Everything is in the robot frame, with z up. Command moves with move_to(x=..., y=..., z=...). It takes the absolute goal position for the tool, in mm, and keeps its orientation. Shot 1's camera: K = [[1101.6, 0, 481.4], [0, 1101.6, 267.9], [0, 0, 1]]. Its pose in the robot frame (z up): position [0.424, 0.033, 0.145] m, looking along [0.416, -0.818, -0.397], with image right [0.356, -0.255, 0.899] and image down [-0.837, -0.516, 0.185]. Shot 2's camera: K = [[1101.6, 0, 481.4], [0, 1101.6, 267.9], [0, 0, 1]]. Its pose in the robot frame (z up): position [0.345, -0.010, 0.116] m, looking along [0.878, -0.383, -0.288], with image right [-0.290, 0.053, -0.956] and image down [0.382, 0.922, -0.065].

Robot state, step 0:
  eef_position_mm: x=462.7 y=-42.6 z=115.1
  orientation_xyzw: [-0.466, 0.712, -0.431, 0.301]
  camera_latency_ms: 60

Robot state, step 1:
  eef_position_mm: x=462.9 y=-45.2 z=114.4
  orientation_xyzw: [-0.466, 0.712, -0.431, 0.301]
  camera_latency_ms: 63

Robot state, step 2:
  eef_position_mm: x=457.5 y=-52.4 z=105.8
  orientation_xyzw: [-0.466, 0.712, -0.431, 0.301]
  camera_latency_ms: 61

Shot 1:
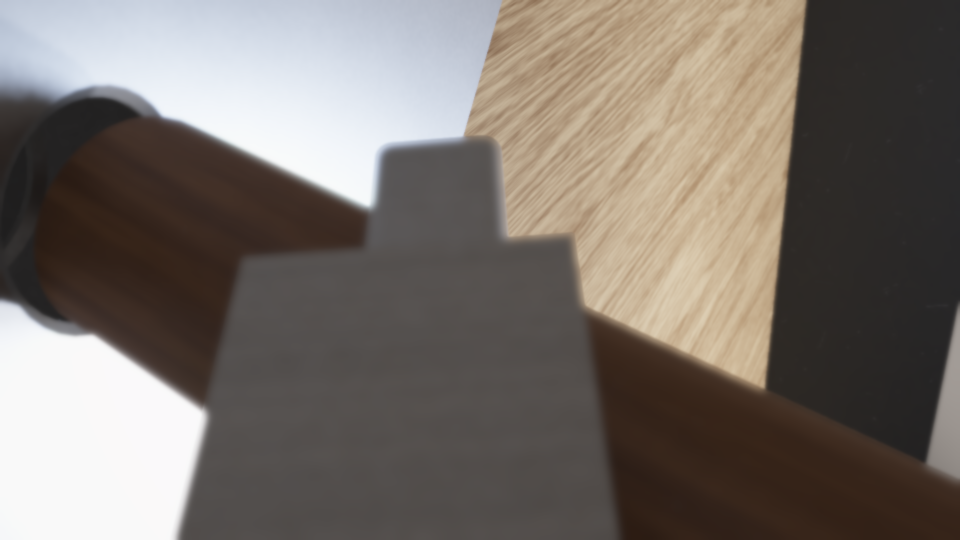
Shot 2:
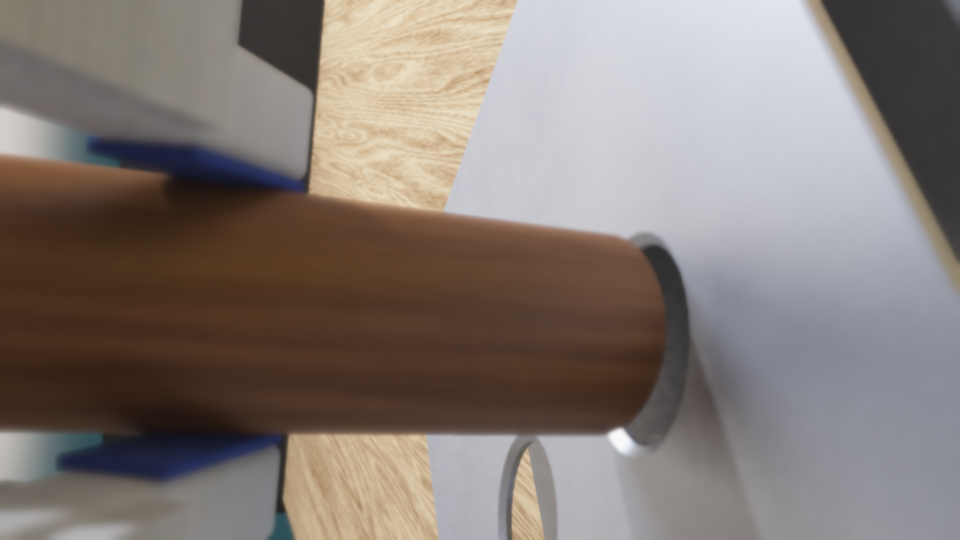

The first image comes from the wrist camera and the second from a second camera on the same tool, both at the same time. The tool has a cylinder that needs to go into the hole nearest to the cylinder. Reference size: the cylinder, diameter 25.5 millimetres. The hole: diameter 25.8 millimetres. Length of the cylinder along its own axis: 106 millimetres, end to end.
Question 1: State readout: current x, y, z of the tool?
x=457.5 y=-52.4 z=105.8
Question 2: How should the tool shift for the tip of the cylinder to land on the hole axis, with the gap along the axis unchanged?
move_to(x=457.6, y=-51.4, z=105.8)
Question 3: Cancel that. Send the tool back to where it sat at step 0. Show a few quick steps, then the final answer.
Now at x=457.5 y=-52.4 z=105.8
Move by x=5.2 y=9.8 z=9.3
x: 457.5 + 5.2 = 462.7
y: -52.4 + 9.8 = -42.6
z: 105.8 + 9.3 = 115.1
Final answer: move_to(x=462.7, y=-42.6, z=115.1)
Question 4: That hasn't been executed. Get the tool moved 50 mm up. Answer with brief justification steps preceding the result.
Now at x=457.5 y=-52.4 z=105.8
Move by x=0.0 y=0.0 z=50.0
x: 457.5 + 0.0 = 457.5
y: -52.4 + 0.0 = -52.4
z: 105.8 + 50.0 = 155.8
Final answer: move_to(x=457.5, y=-52.4, z=155.8)
